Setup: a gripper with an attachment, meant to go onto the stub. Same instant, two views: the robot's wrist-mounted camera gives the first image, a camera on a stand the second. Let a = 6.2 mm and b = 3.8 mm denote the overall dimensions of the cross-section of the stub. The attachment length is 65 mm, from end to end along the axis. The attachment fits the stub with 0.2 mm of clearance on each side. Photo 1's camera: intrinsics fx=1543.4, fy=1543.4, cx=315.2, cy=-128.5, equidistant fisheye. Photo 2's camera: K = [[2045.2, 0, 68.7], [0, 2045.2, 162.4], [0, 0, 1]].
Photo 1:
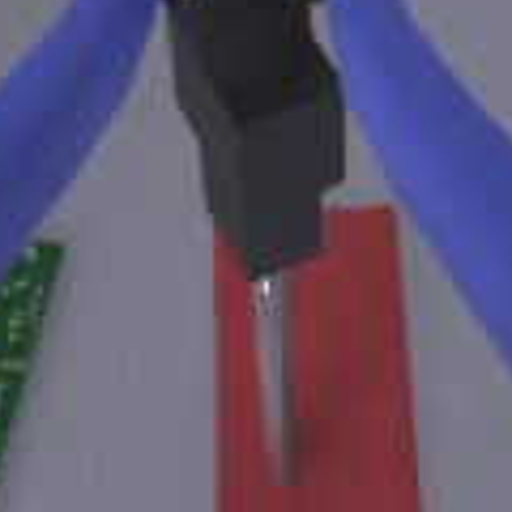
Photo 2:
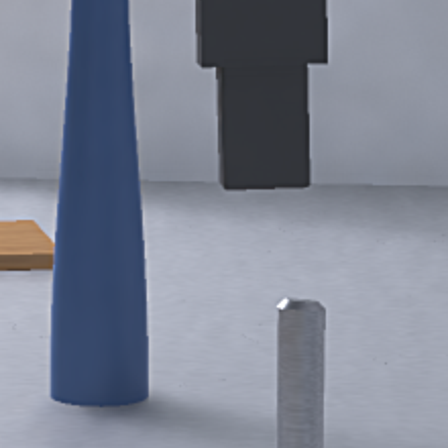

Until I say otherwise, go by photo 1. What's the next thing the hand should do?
Turn the attachment 24° clockwise, as seen from its top. Shift the attachment 5.1 mm further from the camera. Then push it straight on.

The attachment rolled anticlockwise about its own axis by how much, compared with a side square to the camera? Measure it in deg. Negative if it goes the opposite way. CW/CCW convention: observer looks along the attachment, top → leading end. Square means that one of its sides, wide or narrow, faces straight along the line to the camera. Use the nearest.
23
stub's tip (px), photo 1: [267, 264]
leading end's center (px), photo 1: [262, 229]
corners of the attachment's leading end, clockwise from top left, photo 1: [203, 205], [277, 175], [323, 254], [247, 286]
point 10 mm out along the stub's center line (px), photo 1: [264, 213]
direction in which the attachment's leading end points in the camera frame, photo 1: [0.00, 0.72, 0.70]
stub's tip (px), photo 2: [301, 300]
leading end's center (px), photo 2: [264, 185]
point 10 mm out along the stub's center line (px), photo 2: [302, 221]
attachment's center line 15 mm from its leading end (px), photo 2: [261, 66]
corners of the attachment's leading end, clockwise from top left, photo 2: [218, 183], [303, 180], [311, 187], [223, 190]
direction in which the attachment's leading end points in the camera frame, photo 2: [0.03, 0.99, 0.11]
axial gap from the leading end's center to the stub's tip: 14.3 mm
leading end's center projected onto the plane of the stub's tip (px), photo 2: [263, 297]
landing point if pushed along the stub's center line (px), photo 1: [268, 302]
